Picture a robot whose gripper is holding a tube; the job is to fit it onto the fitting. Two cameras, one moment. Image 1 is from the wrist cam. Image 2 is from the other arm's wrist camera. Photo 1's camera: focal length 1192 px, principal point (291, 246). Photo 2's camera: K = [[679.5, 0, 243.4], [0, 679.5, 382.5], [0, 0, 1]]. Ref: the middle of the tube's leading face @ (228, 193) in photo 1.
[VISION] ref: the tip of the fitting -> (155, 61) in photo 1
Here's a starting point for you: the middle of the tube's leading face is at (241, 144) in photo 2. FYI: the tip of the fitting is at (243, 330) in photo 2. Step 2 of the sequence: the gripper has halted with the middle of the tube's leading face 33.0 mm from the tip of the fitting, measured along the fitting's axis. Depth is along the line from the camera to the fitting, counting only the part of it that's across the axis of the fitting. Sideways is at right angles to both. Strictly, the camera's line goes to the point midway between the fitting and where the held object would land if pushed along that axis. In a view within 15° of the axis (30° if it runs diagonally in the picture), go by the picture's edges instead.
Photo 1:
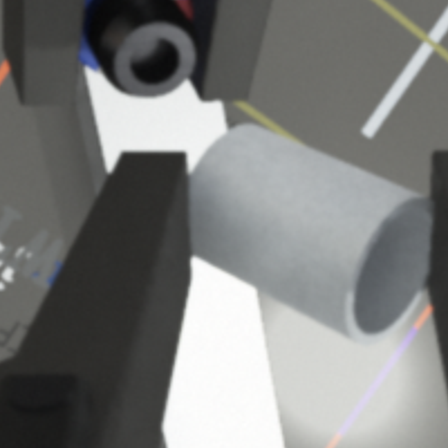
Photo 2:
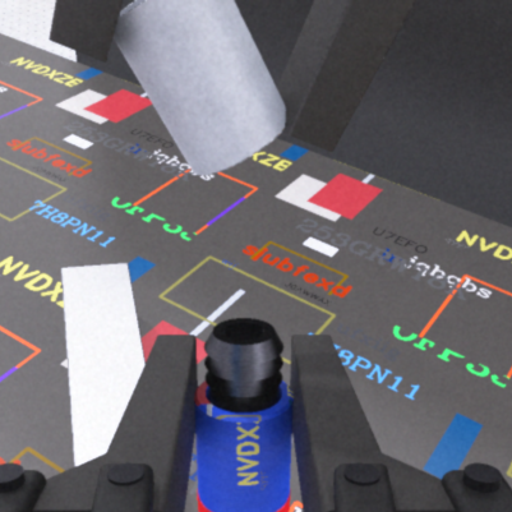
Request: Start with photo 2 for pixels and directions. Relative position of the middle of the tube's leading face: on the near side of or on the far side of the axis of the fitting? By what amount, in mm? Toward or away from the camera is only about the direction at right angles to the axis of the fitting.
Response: far side, 2.0 mm

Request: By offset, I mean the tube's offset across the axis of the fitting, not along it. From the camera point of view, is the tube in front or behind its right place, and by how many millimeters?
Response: Behind, 2.0 mm

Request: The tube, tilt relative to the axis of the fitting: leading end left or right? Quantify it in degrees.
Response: right, 29°

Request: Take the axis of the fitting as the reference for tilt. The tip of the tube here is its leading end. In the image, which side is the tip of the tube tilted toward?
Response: Right

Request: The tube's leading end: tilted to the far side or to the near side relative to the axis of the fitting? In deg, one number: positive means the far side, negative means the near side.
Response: 6

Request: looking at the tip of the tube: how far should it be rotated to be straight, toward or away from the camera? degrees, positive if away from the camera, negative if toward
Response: -6°
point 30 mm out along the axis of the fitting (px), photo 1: (219, 167)
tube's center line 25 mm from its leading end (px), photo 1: (392, 270)
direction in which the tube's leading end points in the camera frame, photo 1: [-0.77, -0.37, 0.53]
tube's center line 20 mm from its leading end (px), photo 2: (177, 25)
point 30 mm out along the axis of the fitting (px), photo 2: (243, 166)
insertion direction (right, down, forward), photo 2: [0.00, 0.87, 0.50]
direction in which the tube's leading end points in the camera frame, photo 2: [0.48, 0.71, 0.52]
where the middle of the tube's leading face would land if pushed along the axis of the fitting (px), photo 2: (241, 326)
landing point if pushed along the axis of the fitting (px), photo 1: (156, 74)
